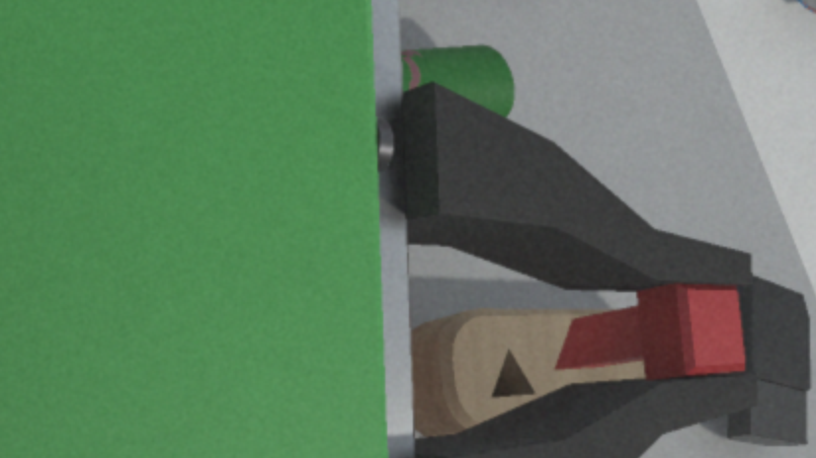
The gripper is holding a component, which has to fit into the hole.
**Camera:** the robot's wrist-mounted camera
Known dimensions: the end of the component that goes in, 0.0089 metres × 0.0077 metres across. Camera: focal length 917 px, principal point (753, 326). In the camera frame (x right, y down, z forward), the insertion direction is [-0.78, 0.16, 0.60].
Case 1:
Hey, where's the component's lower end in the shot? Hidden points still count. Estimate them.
(575, 352)
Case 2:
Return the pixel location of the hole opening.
(512, 379)
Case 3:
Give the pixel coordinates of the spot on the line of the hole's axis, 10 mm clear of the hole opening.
(550, 372)
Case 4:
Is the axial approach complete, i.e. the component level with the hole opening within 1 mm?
No
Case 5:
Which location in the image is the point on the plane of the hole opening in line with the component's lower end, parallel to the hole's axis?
(490, 370)
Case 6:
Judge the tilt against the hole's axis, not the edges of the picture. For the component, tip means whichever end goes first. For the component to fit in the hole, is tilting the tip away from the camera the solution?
No
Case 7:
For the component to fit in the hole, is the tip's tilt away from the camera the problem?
Yes
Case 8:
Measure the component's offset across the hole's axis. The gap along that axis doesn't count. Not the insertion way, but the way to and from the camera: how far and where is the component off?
3.9 mm too close to the camera
